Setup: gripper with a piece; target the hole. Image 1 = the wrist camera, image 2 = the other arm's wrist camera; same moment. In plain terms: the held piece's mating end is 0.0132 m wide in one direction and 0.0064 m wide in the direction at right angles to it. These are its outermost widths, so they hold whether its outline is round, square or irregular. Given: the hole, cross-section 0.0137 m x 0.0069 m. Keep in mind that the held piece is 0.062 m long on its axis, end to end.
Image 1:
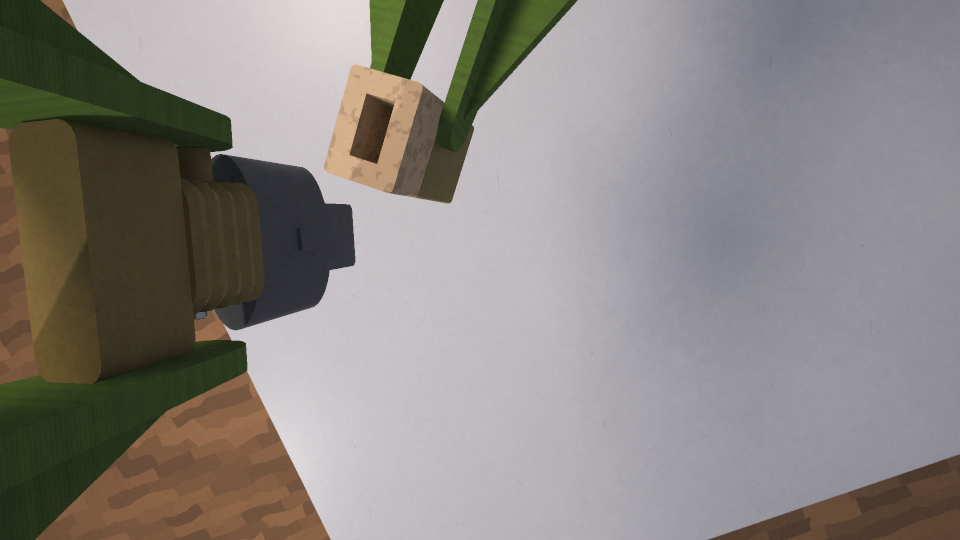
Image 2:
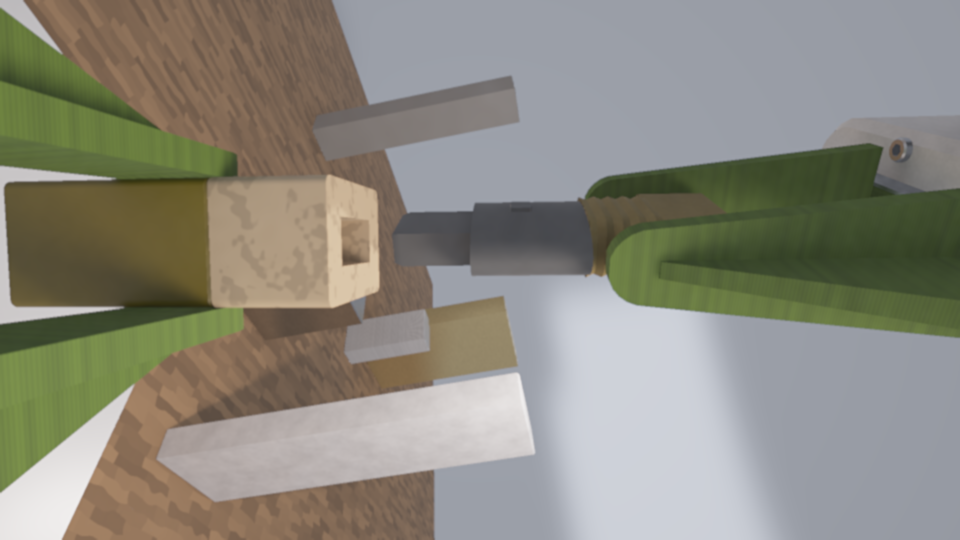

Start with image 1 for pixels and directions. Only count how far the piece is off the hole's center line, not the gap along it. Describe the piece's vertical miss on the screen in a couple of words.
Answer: Too far down

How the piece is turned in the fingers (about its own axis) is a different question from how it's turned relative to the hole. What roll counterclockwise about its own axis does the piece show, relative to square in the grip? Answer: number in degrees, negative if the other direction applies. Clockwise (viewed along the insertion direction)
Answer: 0

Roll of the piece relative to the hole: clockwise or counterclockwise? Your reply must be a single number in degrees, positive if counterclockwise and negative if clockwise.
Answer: 21

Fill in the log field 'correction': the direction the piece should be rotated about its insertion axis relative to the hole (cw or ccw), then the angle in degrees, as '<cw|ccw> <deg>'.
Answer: cw 21

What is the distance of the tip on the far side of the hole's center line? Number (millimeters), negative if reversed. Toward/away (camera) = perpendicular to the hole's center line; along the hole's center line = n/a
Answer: 2.3

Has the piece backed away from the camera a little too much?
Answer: Yes

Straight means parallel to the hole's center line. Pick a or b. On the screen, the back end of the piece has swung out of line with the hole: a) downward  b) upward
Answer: a

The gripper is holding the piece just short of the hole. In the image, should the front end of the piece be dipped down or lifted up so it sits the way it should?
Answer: down
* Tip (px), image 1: (342, 235)
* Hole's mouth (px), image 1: (371, 128)
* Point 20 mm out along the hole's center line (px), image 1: (323, 107)
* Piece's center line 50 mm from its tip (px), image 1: (149, 249)
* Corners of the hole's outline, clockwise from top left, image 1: (366, 93), (395, 101), (377, 164), (349, 155)
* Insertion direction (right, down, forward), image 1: [0.24, -0.07, 0.97]
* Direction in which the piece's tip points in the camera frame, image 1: [0.24, -0.10, 0.97]
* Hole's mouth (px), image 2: (356, 241)
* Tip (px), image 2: (398, 238)
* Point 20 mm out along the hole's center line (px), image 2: (488, 240)
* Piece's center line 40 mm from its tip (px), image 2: (604, 235)
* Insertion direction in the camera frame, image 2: [-1.00, 0.01, 0.08]
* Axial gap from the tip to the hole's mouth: 0.9 mm
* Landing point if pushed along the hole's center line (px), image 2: (394, 238)
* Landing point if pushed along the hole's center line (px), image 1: (344, 235)
